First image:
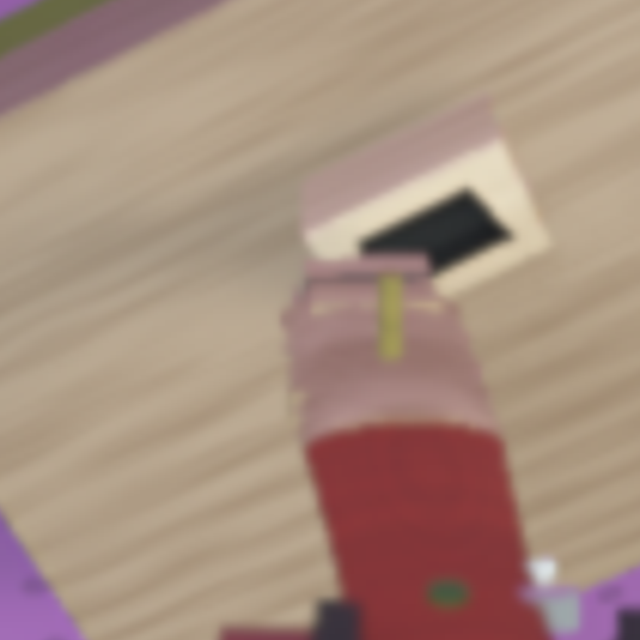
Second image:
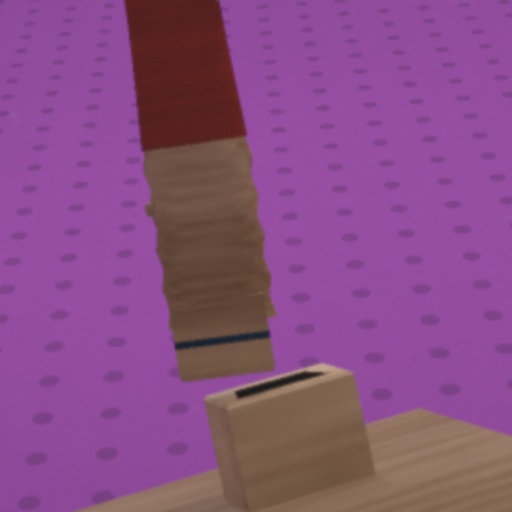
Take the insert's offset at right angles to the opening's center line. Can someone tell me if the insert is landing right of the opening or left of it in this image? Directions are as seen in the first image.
It's landing left of it.
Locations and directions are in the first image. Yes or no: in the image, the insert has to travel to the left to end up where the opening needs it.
No
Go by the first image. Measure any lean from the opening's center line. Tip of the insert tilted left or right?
Left
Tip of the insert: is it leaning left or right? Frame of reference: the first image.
Left.
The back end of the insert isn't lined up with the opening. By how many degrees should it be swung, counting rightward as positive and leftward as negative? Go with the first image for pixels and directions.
-3°
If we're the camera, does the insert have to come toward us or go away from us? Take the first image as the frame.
toward us
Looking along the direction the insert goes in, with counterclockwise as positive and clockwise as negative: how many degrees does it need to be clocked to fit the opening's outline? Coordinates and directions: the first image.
27°
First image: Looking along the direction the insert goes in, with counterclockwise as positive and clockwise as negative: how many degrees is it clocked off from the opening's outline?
-27°
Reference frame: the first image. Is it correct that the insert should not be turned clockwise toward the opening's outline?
Yes
